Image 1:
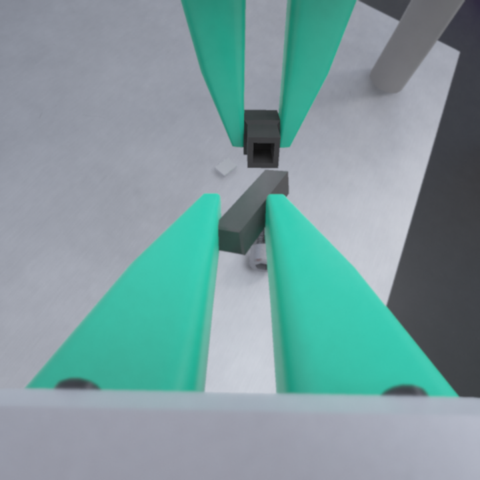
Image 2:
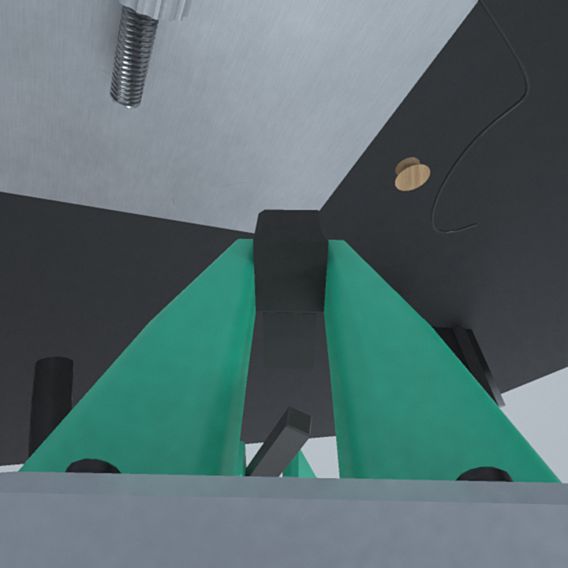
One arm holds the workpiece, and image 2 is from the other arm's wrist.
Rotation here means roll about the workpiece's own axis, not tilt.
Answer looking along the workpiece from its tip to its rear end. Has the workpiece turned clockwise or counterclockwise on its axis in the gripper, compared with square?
Clockwise
